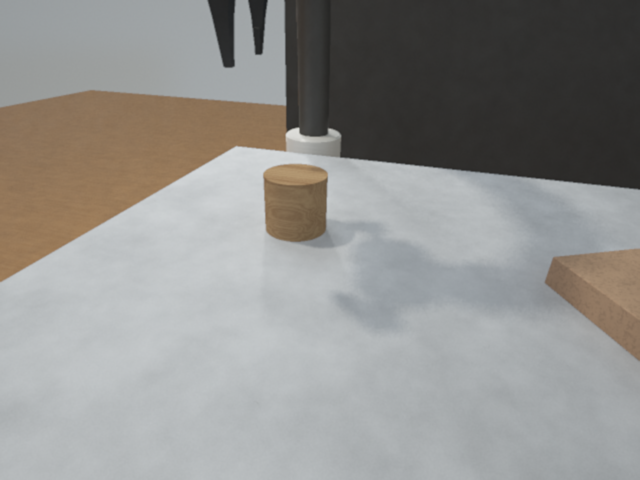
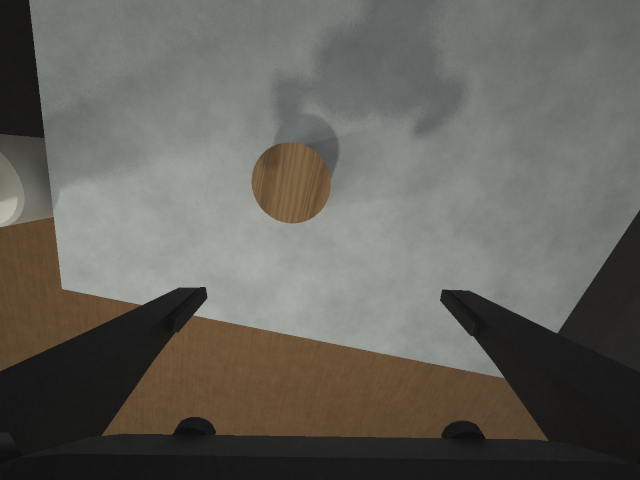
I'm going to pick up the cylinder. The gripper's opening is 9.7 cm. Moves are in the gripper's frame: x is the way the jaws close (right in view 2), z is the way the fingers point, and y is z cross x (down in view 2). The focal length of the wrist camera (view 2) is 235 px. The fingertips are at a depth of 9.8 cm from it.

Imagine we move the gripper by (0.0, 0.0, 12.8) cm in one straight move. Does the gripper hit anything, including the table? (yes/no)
no

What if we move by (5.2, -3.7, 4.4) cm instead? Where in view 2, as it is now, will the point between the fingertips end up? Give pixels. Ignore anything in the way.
(418, 192)

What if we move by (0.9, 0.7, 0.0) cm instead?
(344, 308)

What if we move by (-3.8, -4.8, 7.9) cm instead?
(267, 168)

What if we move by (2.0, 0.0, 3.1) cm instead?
(359, 263)
